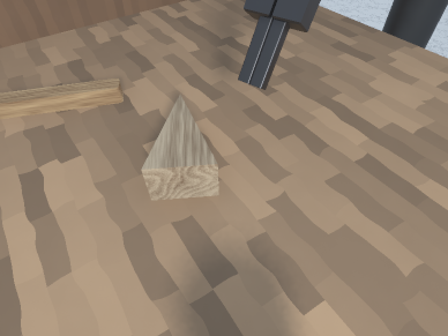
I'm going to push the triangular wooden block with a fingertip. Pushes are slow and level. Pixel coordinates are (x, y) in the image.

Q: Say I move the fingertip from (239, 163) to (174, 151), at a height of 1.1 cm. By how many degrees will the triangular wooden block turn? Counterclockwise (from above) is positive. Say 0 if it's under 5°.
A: 31
